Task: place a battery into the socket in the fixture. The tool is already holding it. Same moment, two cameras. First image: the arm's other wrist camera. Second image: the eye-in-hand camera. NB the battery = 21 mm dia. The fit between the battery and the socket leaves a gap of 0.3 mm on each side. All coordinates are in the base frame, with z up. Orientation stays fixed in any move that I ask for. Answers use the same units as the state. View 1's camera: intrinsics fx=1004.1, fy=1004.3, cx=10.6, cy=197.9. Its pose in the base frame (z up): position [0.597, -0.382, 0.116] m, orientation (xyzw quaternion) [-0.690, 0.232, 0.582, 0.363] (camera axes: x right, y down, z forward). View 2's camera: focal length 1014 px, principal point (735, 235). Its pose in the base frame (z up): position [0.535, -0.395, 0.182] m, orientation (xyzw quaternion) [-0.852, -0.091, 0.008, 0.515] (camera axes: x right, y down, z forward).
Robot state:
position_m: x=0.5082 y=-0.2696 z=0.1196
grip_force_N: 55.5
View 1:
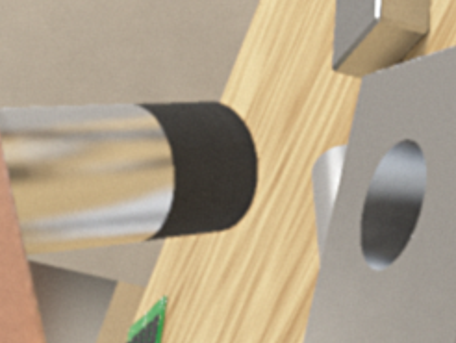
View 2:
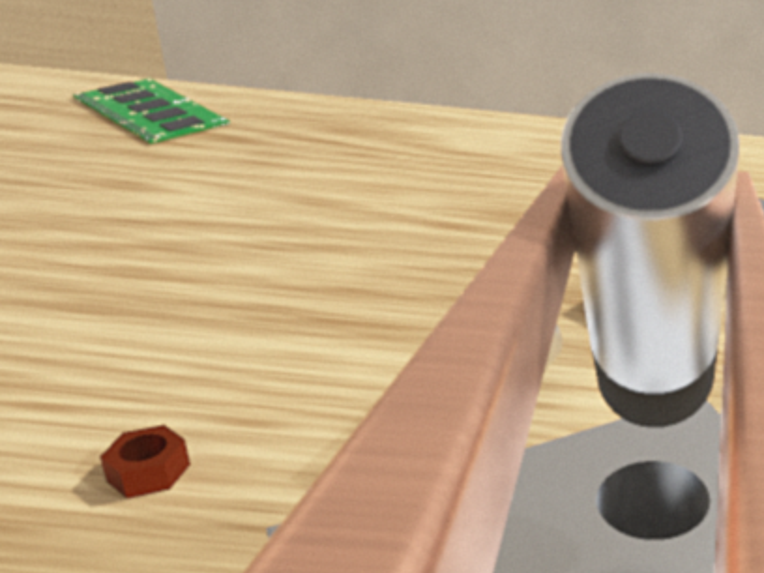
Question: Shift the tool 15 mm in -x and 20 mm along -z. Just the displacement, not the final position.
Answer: x=-0.0150 y=0.0000 z=-0.0200
